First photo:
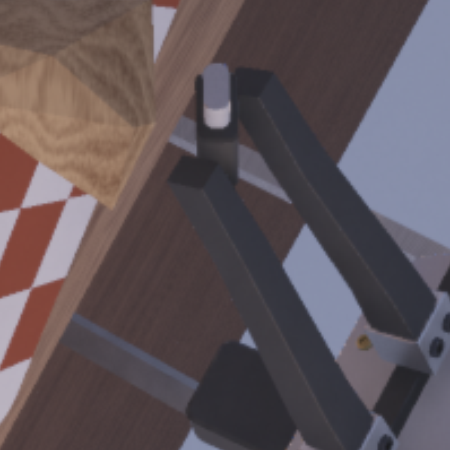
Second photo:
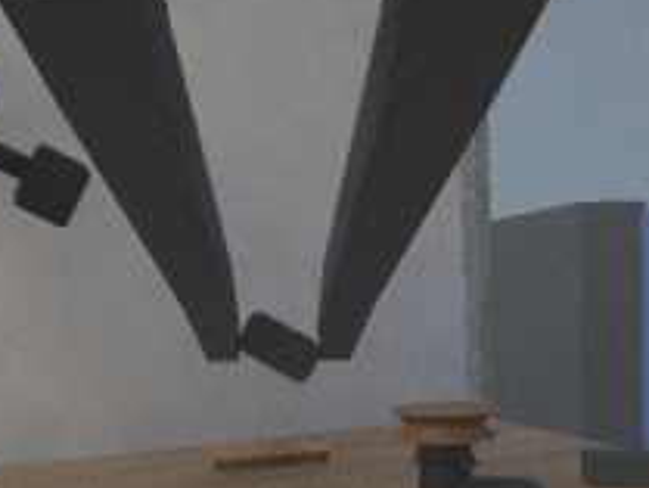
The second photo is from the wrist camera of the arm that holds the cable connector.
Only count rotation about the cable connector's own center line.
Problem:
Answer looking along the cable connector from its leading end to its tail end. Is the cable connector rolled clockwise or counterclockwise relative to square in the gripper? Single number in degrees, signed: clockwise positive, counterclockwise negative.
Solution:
-30

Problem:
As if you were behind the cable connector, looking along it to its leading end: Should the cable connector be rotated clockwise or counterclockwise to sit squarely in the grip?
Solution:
Counterclockwise

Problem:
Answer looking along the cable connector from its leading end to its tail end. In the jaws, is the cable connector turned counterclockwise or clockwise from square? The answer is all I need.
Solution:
Counterclockwise

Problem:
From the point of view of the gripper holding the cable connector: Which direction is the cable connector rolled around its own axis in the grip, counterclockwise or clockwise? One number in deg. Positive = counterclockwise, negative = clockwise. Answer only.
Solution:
-30
